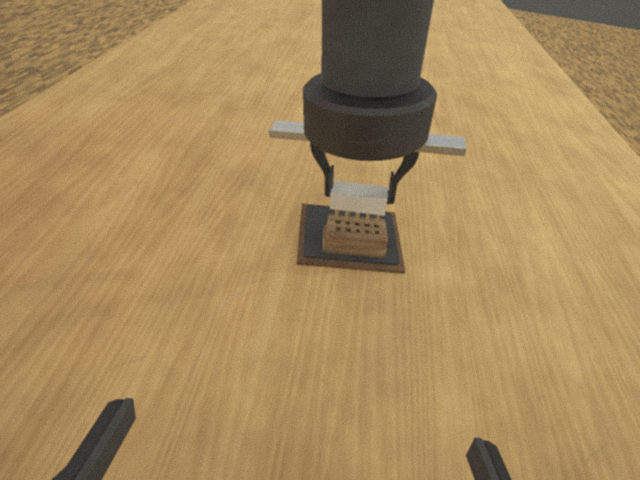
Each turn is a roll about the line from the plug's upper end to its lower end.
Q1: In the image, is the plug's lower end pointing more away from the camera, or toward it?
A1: away

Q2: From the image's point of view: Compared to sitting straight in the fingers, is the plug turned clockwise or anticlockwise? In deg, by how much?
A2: 0°

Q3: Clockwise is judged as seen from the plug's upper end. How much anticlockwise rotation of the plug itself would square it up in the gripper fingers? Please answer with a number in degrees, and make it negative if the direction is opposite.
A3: 0
